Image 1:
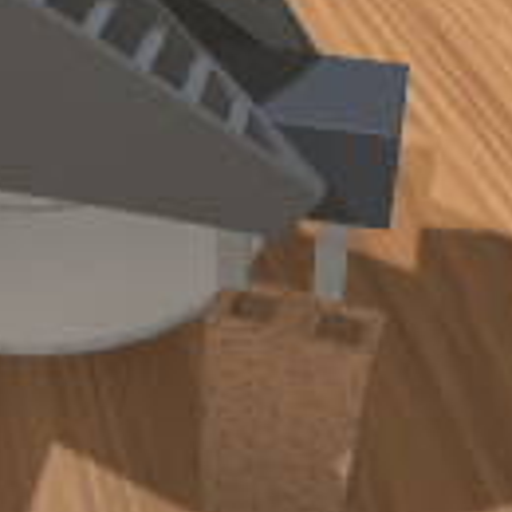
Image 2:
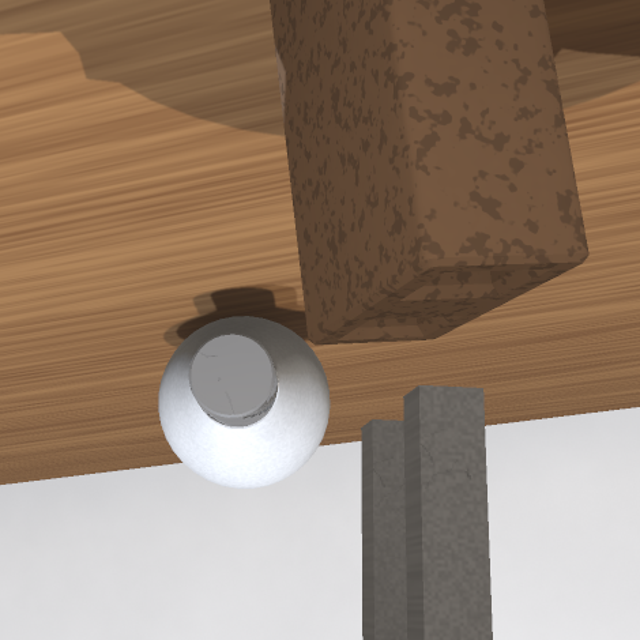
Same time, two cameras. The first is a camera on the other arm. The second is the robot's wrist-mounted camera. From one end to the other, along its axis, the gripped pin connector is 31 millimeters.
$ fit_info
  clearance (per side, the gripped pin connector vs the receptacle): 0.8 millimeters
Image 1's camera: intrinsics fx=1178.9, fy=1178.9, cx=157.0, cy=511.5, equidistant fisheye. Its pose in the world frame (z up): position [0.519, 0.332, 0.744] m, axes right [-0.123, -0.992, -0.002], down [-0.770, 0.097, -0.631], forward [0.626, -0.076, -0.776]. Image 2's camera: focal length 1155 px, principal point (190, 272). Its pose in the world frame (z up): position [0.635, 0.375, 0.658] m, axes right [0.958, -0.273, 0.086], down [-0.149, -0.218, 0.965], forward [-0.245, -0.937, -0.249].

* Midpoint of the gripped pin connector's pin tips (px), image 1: (280, 284)
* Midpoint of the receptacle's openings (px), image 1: (297, 313)
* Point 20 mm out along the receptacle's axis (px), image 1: (310, 188)
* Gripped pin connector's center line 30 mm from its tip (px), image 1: (287, 92)
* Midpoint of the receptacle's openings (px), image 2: (432, 308)
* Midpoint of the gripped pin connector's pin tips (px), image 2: (416, 409)
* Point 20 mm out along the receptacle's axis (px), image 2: (478, 628)
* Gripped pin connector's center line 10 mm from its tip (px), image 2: (419, 578)
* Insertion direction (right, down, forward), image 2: [-0.09, -0.96, 0.25]
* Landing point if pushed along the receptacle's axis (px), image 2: (401, 303)
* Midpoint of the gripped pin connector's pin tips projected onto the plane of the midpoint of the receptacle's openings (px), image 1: (277, 324)

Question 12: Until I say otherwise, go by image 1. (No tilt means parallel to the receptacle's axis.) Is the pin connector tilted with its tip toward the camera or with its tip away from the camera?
It's tilted 7° with its tip away from the camera.

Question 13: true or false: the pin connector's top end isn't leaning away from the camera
true

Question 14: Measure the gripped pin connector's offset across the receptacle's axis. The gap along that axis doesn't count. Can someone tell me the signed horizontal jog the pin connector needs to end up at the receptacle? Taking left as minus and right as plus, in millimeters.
+2.5 mm

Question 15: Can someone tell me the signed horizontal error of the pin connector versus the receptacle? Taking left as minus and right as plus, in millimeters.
-2.5 mm

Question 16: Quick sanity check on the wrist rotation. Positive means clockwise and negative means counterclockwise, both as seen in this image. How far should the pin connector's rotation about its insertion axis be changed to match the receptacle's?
8°

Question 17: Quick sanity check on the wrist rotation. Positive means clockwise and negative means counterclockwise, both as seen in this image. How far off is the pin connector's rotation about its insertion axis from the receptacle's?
-8°

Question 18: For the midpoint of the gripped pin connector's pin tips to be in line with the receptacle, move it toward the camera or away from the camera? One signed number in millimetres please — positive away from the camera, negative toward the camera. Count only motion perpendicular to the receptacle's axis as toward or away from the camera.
2.5

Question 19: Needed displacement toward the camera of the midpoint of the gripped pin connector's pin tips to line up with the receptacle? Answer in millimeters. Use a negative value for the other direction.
-2.5

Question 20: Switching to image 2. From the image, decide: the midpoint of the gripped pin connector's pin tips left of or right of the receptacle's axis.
Left

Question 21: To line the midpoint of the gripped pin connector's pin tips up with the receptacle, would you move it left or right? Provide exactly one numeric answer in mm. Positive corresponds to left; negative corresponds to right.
-1.9
